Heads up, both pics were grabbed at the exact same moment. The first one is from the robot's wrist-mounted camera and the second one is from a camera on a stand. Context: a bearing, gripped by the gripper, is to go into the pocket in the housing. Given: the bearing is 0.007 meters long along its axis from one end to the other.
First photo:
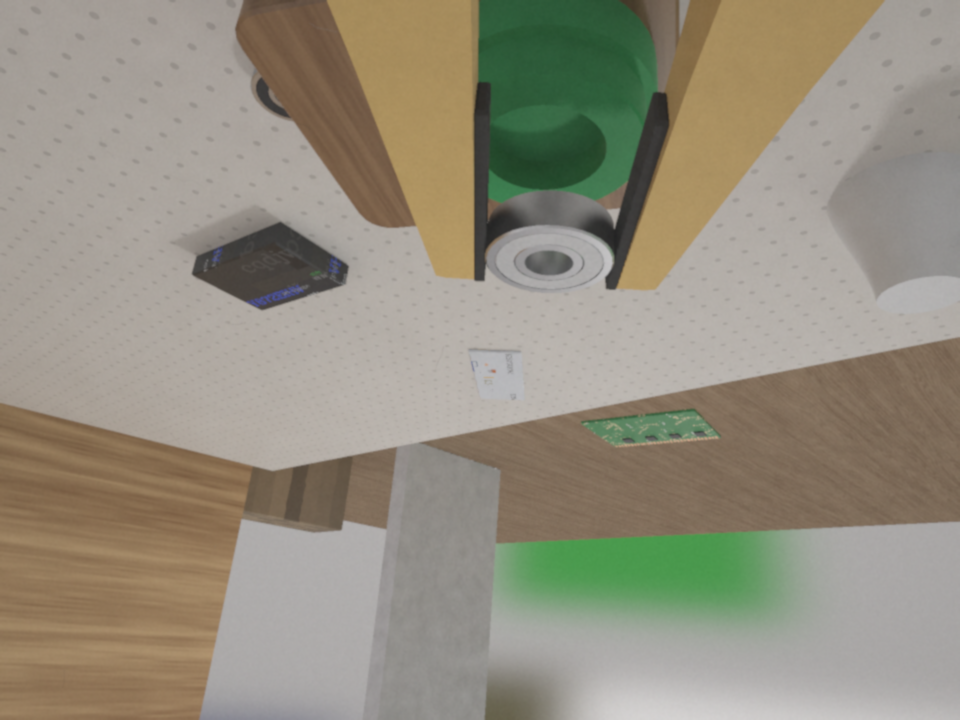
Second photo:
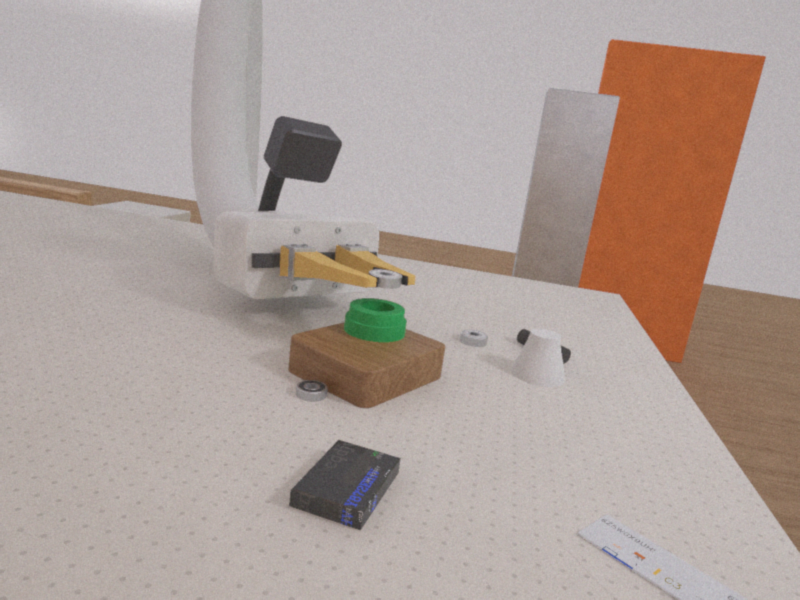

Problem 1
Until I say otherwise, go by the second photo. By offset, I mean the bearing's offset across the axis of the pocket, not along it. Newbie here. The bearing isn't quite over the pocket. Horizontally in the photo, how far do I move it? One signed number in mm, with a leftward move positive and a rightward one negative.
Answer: +2.4 mm
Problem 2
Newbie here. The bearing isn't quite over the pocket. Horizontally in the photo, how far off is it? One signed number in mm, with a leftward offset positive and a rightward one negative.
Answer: -2.4 mm
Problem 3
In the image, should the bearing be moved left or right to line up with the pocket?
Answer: Left
